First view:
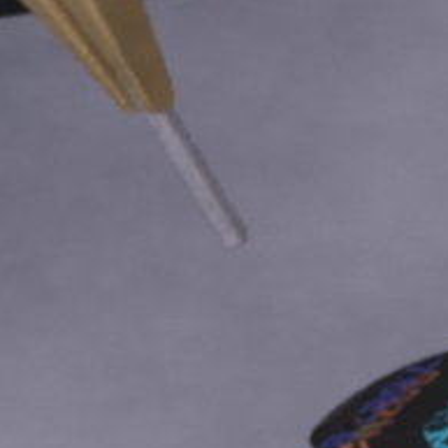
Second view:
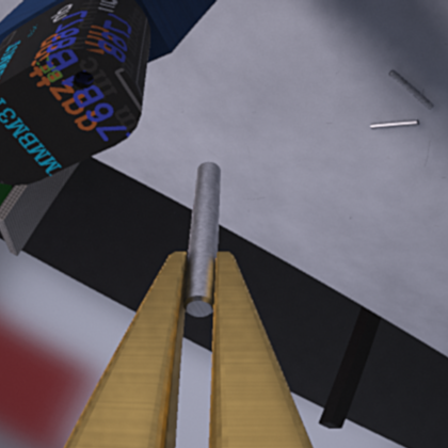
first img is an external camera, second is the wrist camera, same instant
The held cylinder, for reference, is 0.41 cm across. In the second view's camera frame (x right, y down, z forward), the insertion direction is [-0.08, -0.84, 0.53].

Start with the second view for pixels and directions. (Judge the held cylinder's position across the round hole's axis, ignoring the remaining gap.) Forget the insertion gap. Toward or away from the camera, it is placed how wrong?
Too far away from the camera
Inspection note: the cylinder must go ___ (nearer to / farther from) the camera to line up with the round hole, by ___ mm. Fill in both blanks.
Nearer to, 2.0 mm
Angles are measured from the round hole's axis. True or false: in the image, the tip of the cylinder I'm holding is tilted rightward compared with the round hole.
True
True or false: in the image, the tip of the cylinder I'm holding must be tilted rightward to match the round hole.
False
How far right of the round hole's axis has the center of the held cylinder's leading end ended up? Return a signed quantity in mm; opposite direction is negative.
+24.6
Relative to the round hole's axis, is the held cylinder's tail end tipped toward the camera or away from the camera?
toward
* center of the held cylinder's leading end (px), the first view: [237, 242]
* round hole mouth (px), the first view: [357, 419]
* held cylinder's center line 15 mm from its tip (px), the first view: [181, 151]
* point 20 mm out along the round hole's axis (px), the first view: [290, 284]
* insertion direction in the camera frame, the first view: [0.42, 0.86, 0.29]
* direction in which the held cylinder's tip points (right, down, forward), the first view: [0.47, 0.78, 0.41]
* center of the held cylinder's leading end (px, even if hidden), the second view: [209, 170]
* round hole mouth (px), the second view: [83, 79]
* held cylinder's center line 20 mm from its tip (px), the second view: [203, 250]
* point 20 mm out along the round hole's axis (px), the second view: [66, 140]
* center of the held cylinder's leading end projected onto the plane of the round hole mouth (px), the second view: [204, 98]
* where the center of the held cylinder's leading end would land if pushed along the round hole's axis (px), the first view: [311, 390]
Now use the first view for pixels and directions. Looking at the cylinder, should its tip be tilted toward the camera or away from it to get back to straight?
toward
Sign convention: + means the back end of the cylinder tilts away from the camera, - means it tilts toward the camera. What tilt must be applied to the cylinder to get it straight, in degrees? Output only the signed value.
+7
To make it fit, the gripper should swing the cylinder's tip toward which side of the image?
Left
